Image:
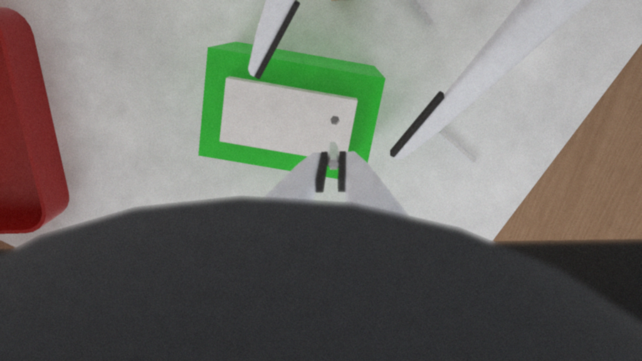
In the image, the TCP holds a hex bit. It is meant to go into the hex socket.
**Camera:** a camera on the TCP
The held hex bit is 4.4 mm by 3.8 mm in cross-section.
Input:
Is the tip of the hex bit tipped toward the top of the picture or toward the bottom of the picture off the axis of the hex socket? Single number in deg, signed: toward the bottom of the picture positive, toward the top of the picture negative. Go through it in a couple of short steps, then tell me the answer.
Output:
Tip at (332, 146)
30 mm back along its center line: (333, 163)
If it were straight, that would be at (332, 168)
The difference has a component of 4.7 px toward the top of the picture
At about 2.75 px/mm, that's 4.7 / 2.75 = 1.7 mm
Its rear end leans asin(1.7 / 30) = 3° that way, so its tip points toward the bottom of the picture
Final answer: 3

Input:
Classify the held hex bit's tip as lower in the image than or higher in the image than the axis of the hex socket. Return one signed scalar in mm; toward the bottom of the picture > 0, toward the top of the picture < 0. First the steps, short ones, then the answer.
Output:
Tip at (332, 146), hex socket at (334, 120)
Gap along the axis ≈ 37.1 mm
Pushed straight in, it lands at (332, 126)
Its miss has a component of 6.5 px toward the bottom of the picture
Scale that way ≈ 2.04 px/mm
Offset = 6.5 / 2.04 = 3.2 mm
Final answer: 3.2

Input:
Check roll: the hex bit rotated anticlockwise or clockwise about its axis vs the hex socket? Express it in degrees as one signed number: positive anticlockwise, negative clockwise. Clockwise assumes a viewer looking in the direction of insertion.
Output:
12

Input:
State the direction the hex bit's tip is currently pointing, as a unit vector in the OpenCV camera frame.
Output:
[0.01, -0.26, 0.97]
